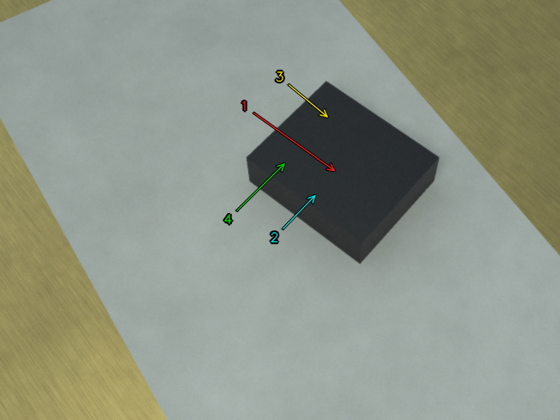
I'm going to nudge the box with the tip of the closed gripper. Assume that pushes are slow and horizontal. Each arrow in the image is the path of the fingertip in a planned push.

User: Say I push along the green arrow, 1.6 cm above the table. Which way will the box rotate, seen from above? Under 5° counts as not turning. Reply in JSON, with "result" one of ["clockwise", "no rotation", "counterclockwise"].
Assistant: {"result": "clockwise"}
